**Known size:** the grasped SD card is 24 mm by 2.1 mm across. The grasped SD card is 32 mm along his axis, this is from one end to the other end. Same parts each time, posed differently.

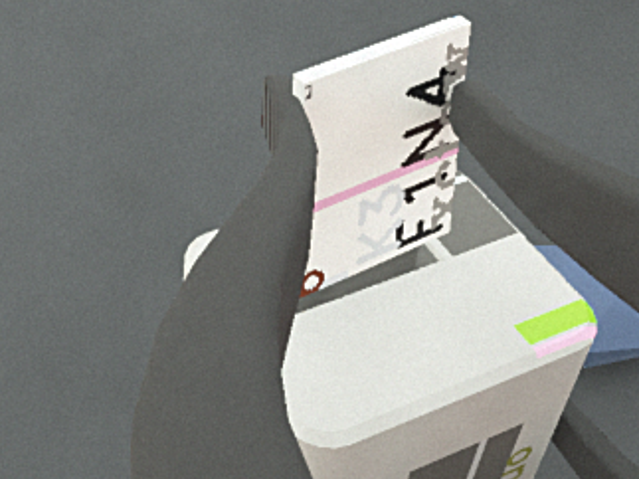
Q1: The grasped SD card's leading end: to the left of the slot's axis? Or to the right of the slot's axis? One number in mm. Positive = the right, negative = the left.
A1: 1.9
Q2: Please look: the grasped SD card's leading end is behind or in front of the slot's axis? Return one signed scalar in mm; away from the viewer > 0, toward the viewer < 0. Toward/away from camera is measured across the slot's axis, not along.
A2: -6.0
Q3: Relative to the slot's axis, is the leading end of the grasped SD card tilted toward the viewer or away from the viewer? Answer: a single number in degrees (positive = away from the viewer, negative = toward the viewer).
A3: -7
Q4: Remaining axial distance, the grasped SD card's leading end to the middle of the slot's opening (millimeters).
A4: 10.7 mm

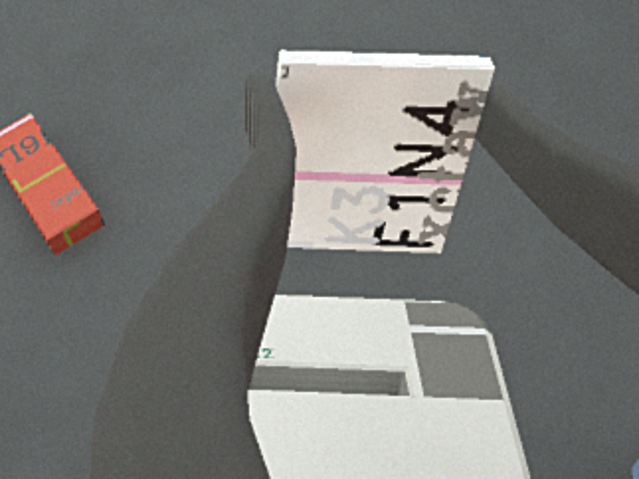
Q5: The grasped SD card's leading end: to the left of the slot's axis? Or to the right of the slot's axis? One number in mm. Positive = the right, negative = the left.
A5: 0.0
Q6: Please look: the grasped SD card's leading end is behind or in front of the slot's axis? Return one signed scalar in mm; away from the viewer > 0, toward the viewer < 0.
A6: 0.0
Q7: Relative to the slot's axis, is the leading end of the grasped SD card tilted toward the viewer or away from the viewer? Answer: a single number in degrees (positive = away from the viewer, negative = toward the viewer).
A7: 0
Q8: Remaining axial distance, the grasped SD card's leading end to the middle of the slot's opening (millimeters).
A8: 29.7 mm

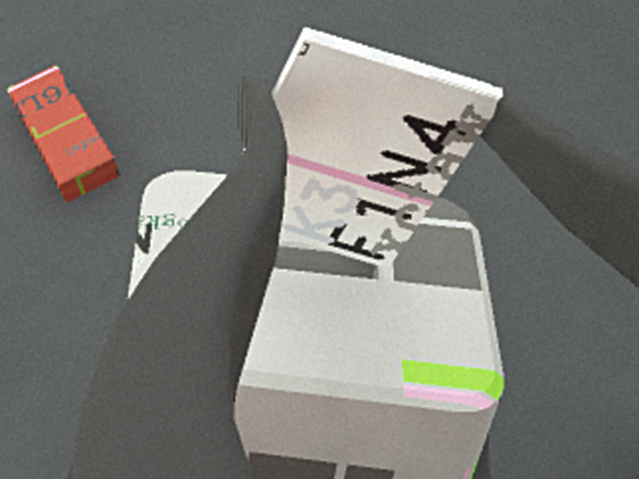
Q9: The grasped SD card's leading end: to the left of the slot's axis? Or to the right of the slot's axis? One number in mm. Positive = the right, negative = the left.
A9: 2.1
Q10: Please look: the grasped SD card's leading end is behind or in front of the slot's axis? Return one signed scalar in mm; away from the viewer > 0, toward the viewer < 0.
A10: -2.8
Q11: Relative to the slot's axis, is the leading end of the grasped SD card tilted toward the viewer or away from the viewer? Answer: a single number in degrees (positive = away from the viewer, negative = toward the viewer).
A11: 0
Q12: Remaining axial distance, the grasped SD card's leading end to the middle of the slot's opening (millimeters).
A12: 7.0 mm
